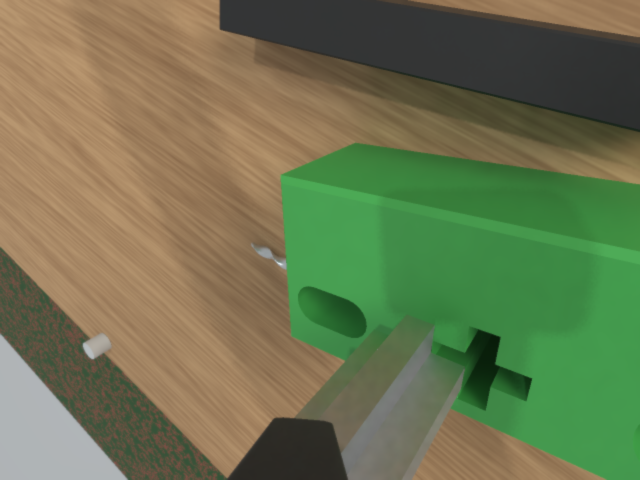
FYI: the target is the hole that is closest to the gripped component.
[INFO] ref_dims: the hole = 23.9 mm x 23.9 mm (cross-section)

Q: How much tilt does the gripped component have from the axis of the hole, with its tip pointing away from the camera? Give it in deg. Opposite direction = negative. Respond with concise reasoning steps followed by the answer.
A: If it were straight, the gripped component would be seen about 45° from end-on
It's seen about 45° from end-on
Its tail end leans 45 - 45 = 0°
=> 0

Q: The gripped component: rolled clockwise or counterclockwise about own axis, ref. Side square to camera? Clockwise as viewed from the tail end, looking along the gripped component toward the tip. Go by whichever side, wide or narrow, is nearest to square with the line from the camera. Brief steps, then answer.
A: Across its tip, its midline runs from (379, 338) to (459, 372)
Square to the camera, that would run from (382, 328) to (454, 382)
So it's rolled about 20° counterclockwise
=> Counterclockwise

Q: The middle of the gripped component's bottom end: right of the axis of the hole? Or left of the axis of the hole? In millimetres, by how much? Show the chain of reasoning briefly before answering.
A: Tip at (417, 355), hole at (477, 369)
Gap along the axis ≈ 6.6 mm
Pushed straight in, it lands at (428, 340)
Its miss has a component of 57.5 px left
Scale that way ≈ 4.24 px/mm
Offset = 57.5 / 4.24 = 13.6 mm
=> 13.6 mm left

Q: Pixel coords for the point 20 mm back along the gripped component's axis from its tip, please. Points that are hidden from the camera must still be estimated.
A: (379, 408)

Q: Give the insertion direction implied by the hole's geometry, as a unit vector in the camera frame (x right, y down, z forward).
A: [0.57, -0.38, 0.72]

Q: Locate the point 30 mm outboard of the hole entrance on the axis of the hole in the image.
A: (430, 460)

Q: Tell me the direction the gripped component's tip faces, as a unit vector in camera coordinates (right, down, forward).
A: [0.57, -0.39, 0.72]

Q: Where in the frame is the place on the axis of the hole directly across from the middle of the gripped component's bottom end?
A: (468, 386)
